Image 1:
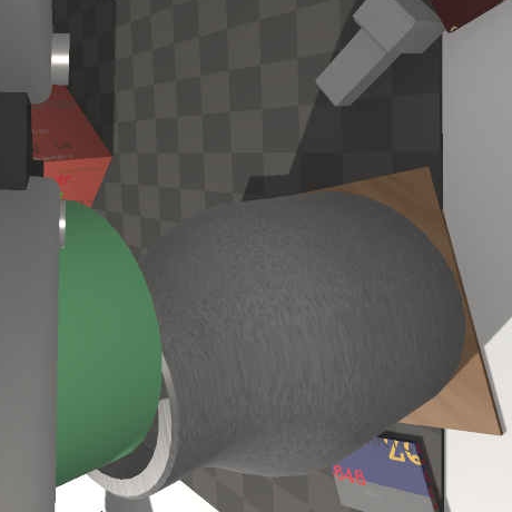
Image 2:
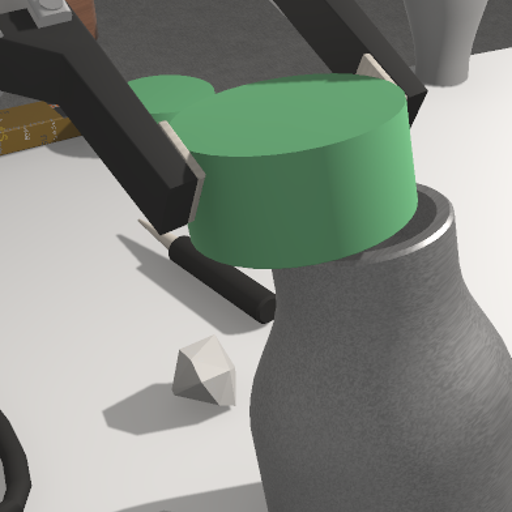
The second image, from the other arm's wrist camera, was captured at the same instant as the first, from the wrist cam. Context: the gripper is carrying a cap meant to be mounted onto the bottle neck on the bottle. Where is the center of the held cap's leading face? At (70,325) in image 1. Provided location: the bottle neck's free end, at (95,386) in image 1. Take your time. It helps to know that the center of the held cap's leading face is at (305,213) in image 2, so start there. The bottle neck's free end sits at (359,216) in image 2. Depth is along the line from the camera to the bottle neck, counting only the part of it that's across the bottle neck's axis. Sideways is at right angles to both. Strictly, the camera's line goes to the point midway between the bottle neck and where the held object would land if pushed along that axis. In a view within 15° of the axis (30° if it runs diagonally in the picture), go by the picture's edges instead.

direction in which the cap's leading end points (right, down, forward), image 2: [0.09, 0.92, 0.39]
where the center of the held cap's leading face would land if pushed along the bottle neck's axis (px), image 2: (309,240)
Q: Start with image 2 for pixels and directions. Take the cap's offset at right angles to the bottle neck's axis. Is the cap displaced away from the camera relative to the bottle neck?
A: No
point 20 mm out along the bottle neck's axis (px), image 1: (13,414)
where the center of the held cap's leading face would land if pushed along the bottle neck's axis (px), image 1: (97,318)
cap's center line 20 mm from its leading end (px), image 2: (291,129)
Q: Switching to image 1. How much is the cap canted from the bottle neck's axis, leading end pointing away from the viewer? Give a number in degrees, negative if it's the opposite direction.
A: 0
